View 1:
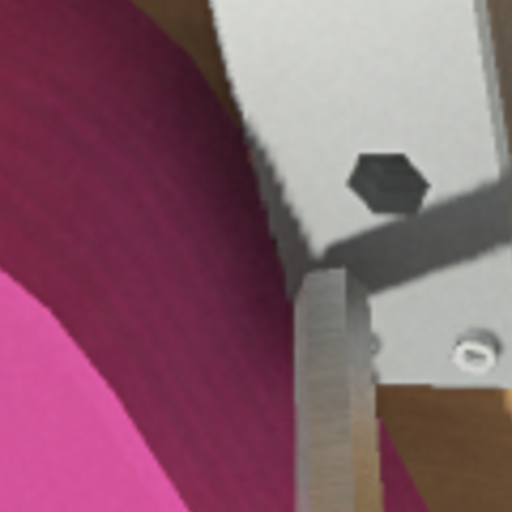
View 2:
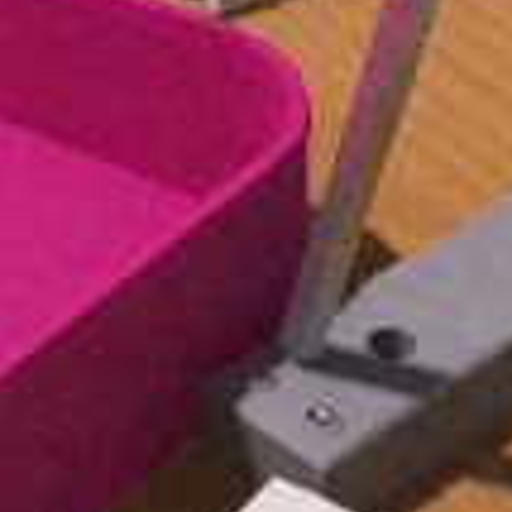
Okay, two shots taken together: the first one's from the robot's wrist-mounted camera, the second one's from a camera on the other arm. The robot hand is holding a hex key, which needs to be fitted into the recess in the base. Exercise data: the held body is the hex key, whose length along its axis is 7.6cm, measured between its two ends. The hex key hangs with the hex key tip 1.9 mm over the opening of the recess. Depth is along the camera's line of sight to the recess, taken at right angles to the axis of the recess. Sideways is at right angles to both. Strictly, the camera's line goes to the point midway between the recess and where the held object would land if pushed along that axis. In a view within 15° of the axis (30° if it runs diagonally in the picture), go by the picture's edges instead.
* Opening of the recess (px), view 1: [388, 184]
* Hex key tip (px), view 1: [332, 292]
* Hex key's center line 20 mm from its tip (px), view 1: [337, 467]
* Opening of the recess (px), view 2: [391, 342]
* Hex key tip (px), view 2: [301, 342]
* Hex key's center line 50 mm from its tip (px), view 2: [397, 45]
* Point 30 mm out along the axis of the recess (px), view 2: [403, 144]
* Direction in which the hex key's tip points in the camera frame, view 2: [-0.13, 0.68, 0.72]
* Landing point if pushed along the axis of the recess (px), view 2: [301, 354]
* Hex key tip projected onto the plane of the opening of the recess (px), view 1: [337, 277]
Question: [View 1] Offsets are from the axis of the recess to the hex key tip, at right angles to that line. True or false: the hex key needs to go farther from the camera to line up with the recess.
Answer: False
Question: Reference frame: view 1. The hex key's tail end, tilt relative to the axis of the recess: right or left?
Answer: Right
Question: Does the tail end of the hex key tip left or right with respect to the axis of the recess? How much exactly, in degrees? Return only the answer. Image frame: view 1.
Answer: Right, 14 degrees
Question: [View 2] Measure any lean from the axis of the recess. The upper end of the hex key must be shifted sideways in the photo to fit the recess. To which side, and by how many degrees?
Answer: Left, 11°
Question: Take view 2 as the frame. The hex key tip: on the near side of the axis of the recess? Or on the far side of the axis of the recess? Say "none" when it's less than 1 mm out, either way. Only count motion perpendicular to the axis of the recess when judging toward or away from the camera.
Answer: Near side
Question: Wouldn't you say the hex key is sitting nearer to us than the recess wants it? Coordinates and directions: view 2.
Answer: Yes
